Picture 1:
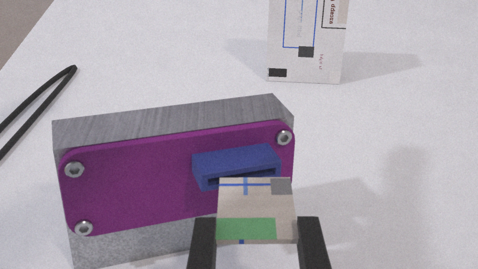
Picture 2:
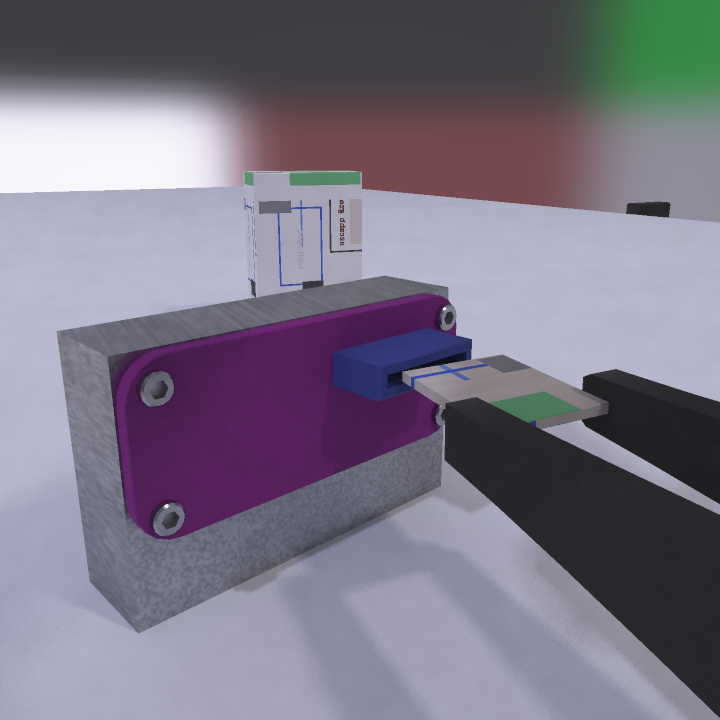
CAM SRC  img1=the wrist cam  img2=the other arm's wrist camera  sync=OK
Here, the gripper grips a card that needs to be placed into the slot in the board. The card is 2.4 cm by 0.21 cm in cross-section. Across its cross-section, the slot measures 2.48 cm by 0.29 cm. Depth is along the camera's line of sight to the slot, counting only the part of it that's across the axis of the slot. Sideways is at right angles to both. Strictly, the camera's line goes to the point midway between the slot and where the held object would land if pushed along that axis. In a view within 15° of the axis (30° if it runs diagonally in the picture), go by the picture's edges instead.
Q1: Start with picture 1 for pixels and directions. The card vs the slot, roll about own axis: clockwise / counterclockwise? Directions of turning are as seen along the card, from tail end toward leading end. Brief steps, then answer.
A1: Across its leading end, its midline runs from [219, 180] to [290, 179]
Matched to the slot, that would run from [219, 179] to [290, 180]
So it's rolled about 2° counterclockwise
Answer: Counterclockwise
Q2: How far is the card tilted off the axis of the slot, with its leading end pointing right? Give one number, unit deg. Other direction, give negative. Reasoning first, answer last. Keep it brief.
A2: Leading end at [254, 179]
30 mm back along its center line: [256, 237]
If it were straight, that would be at [289, 233]
The difference has a component of 29.5 px left
At about 3.42 px/mm, that's 29.5 / 3.42 = 8.6 mm
Its tail end leans asin(8.6 / 30) = 17° that way, so its leading end points right
Answer: 17
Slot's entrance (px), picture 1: [242, 176]
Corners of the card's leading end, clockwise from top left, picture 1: [219, 177], [290, 176], [290, 181], [219, 182]
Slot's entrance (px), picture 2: [428, 369]
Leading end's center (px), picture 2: [453, 367]
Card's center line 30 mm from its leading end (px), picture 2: [546, 416]
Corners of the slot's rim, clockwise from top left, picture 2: [387, 375], [466, 351], [465, 363], [387, 388]
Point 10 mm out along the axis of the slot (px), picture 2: [466, 380]
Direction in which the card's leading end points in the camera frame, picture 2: [-0.41, -0.27, 0.87]
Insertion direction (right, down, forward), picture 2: [-0.68, -0.22, 0.70]
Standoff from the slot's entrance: 4.0 mm
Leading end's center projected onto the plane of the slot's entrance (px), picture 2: [438, 363]
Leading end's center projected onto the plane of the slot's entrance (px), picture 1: [251, 173]
